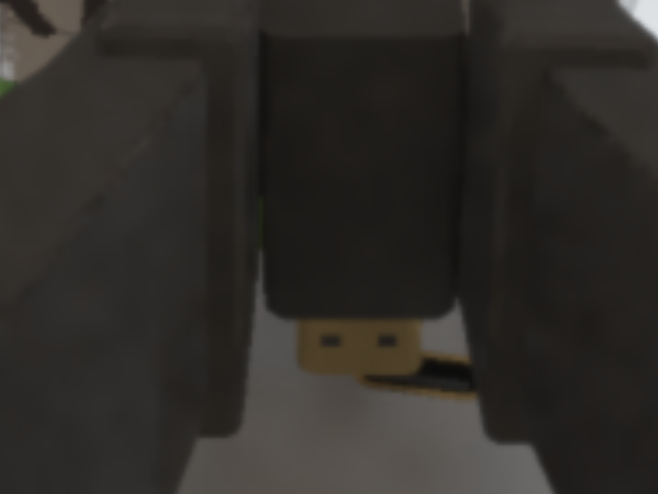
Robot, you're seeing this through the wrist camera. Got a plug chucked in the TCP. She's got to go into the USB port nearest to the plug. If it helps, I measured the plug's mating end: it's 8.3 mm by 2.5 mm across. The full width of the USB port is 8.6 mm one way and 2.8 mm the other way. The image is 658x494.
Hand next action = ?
Tilt the plug's tail end 6° towards the camera, pivoting on its tip. Turn it 8° clockwise, as seen from its tail end. Move the plug 4.1 mm right and 1.0 mm away from the camera. Then slide it straight in.
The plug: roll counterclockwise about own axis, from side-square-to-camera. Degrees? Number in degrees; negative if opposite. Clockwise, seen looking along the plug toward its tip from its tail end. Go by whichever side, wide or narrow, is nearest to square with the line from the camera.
1
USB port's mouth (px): (420, 372)
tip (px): (358, 363)
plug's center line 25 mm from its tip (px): (361, 49)
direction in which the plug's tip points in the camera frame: [0.01, 0.84, 0.53]
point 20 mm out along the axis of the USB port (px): (439, 155)
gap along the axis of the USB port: 1.6 mm
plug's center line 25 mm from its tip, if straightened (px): (373, 76)
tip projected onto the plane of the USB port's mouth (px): (357, 379)
